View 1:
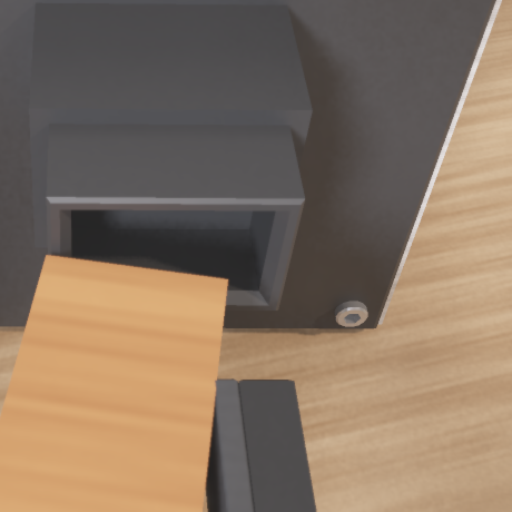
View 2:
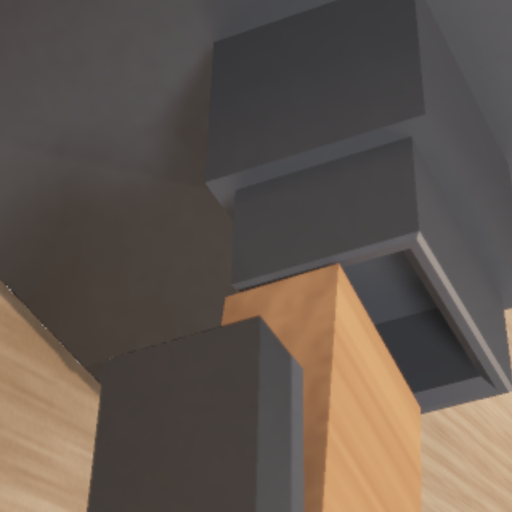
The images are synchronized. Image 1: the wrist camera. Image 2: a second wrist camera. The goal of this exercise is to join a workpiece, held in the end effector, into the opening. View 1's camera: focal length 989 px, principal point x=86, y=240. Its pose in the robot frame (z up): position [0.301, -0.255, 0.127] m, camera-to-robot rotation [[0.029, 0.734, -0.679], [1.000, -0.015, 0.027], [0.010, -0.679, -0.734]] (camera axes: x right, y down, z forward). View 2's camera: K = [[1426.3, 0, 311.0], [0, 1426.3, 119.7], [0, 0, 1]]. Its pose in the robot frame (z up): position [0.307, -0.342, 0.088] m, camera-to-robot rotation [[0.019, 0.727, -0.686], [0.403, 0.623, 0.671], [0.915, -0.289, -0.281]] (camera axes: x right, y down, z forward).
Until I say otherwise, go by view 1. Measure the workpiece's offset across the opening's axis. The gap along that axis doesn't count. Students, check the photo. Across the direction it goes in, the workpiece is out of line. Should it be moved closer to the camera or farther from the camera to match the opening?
Closer

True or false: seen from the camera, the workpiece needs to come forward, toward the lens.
True

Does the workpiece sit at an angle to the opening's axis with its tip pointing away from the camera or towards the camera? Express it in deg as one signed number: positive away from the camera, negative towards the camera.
1.5

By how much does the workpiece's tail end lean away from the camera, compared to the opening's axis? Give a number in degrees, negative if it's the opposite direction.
-1.5

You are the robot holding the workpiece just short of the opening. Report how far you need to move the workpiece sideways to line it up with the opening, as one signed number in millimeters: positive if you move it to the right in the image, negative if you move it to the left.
+4 mm

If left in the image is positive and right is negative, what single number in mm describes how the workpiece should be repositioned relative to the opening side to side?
-4 mm

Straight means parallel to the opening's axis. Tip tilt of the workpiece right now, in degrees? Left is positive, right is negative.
-10.2°

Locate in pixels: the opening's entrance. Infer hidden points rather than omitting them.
x=169, y=260

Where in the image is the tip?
x=135, y=295

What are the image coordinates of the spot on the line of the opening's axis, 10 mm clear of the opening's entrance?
x=175, y=339

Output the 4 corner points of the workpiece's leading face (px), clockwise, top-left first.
x=54, y=255, x=220, y=278, x=212, y=334, x=56, y=311

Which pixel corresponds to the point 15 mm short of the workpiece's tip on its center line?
x=111, y=417

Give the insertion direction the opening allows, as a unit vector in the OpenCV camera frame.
[0.00, -0.73, 0.68]

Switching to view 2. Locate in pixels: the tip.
x=326, y=348

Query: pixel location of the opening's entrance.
x=379, y=343

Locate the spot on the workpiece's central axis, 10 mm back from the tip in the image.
x=319, y=436

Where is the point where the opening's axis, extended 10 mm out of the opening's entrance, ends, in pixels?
x=384, y=442

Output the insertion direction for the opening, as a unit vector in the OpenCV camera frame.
[-0.01, -0.71, 0.71]

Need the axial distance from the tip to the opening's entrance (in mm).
2

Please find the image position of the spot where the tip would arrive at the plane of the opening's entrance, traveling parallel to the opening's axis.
x=325, y=332

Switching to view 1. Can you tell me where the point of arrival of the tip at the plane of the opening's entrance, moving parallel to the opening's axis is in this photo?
x=134, y=283

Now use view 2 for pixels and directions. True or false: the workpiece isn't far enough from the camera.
True

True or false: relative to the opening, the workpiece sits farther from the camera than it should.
False
